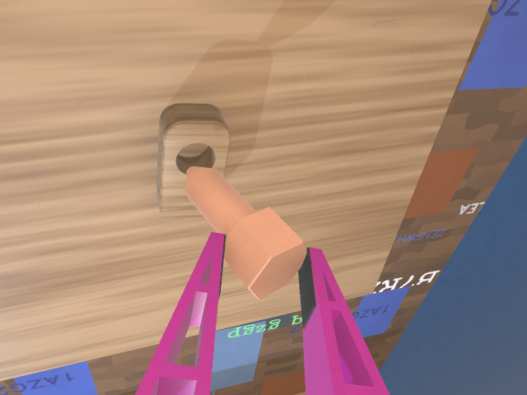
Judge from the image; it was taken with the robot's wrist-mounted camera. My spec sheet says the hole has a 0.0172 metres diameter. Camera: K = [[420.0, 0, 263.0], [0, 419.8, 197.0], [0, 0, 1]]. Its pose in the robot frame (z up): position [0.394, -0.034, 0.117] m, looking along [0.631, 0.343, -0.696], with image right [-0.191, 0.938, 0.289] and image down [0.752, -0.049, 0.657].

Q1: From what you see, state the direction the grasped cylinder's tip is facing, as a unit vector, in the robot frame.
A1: [-0.01, -0.35, -0.94]
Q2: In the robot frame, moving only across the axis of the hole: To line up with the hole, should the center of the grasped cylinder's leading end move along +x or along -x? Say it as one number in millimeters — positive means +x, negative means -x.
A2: +0.6
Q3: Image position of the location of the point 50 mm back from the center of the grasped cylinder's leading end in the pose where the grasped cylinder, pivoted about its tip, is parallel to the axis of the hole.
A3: [217, 263]
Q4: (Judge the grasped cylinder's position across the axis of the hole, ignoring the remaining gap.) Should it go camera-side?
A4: No.
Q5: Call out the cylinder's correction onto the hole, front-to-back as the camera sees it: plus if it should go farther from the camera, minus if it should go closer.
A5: +1.6 mm
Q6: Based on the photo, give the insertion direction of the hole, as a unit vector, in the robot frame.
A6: [0.00, 0.00, -1.00]
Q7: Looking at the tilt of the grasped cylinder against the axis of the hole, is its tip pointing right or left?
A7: left
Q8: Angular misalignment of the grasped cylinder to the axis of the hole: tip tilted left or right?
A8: left
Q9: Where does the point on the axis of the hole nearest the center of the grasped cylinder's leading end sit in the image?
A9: [199, 171]
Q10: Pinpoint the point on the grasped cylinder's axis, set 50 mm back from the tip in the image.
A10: [263, 252]
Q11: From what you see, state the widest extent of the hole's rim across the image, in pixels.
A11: 40 px
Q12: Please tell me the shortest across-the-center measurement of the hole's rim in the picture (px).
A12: 32 px
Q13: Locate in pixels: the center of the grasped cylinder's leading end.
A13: [191, 170]
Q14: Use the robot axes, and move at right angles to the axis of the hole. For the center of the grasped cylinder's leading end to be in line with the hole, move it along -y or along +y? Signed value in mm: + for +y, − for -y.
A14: +3.5
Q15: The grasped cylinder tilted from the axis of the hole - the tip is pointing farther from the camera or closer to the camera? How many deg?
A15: closer, 7°
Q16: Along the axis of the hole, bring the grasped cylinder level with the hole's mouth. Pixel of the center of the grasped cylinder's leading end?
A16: [188, 158]
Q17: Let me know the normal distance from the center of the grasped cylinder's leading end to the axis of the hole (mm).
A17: 3.6 mm
